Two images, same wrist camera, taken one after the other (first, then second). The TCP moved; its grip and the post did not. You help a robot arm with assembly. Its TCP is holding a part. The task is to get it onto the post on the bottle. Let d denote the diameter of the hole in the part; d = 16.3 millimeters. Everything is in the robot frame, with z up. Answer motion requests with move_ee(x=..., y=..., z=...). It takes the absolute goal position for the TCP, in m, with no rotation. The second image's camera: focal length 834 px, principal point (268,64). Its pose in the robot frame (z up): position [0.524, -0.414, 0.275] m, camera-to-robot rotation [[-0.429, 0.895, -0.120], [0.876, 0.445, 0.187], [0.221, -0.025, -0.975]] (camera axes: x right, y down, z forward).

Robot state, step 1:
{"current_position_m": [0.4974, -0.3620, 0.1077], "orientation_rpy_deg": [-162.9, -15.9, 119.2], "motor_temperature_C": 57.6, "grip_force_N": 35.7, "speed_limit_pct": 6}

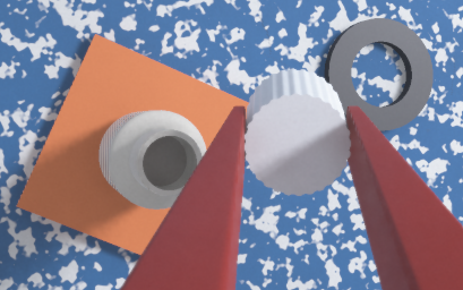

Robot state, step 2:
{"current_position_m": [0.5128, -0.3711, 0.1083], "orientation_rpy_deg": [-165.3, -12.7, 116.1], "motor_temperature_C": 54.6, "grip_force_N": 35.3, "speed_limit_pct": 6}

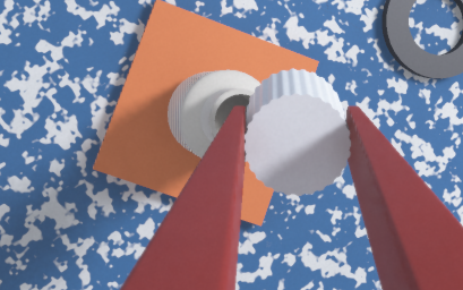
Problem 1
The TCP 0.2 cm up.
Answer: move_ee(x=0.5128, y=-0.3711, z=0.1103)
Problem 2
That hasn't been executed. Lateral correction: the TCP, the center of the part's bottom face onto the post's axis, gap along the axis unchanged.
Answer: move_ee(x=0.5183, y=-0.3784, z=0.1083)
